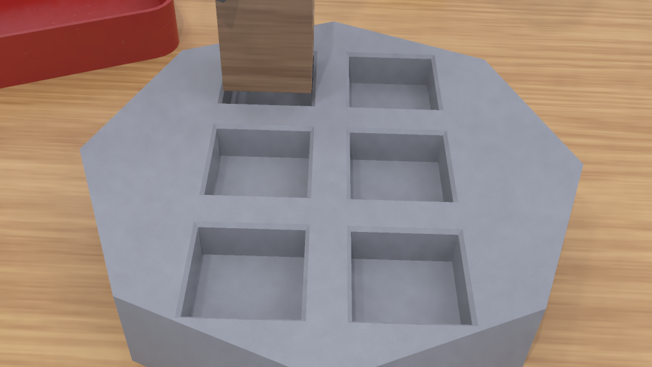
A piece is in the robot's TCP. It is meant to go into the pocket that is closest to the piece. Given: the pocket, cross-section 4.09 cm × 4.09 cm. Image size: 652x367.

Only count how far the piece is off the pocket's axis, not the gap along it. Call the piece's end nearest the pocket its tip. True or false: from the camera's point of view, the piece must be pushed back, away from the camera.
True
